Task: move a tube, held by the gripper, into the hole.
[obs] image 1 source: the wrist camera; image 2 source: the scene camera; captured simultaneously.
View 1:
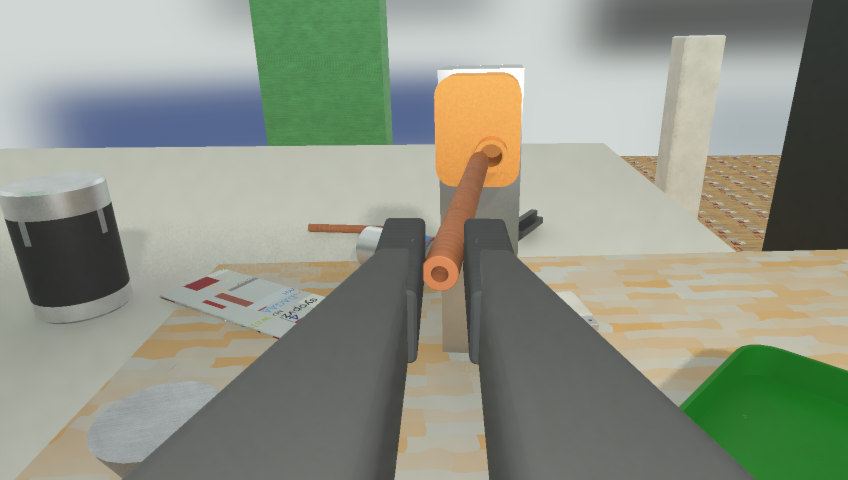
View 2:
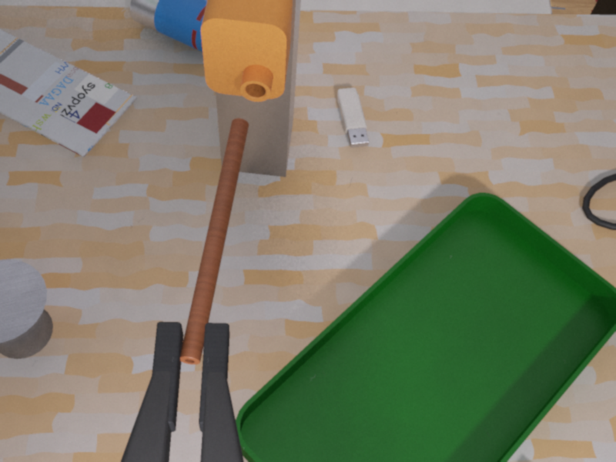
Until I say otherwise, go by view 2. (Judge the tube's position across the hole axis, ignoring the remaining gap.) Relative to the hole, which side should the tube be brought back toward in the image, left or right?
Right
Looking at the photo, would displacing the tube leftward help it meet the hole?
No
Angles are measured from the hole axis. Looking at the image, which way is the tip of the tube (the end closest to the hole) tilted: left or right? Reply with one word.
right
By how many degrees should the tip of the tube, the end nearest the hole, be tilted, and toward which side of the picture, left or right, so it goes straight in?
2° to the left
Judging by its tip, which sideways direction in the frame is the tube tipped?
Right
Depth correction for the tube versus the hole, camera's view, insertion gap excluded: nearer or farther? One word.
farther
